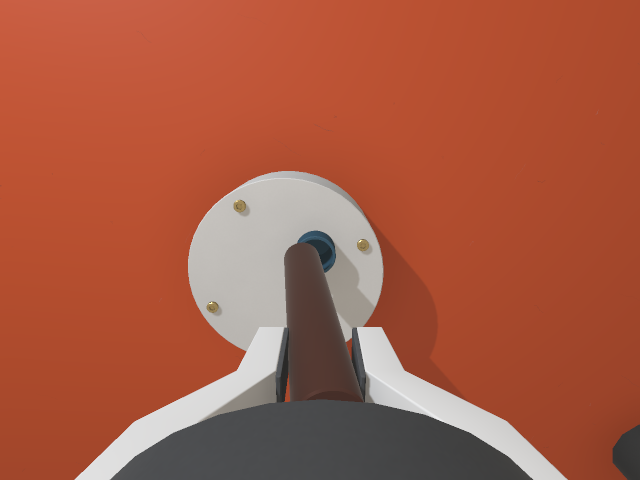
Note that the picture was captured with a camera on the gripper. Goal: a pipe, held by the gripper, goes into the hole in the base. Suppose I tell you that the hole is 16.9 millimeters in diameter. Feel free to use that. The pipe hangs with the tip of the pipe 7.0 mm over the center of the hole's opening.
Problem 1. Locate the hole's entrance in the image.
[315, 256]
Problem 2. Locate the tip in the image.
[301, 259]
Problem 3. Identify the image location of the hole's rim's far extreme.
[313, 272]
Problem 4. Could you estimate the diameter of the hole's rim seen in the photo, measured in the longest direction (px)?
35 px
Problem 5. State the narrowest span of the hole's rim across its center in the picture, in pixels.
33 px
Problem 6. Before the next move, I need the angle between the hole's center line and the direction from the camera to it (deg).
19 degrees
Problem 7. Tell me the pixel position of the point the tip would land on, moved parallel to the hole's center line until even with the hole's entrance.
[302, 254]
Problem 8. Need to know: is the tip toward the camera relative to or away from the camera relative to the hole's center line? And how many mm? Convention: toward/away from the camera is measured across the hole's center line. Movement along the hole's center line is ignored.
toward, 0.4 mm
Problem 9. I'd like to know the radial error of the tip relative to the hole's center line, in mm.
6.1 mm
